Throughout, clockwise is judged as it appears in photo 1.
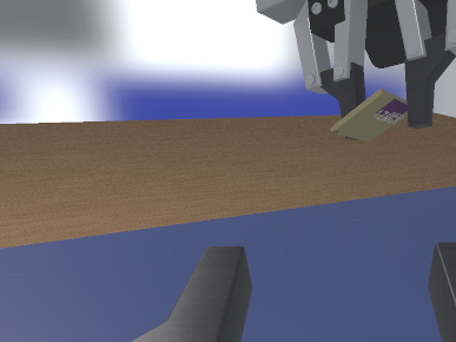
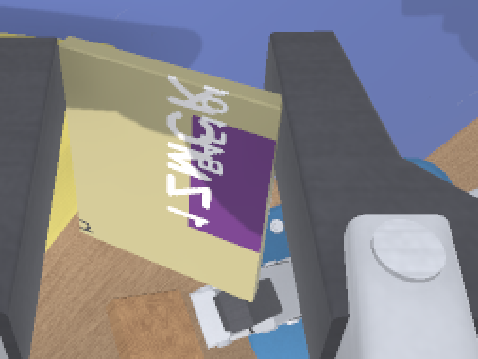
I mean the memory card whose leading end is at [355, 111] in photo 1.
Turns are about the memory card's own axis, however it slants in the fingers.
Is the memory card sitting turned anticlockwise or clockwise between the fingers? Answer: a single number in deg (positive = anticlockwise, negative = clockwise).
+25
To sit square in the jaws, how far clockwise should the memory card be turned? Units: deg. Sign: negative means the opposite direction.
+25
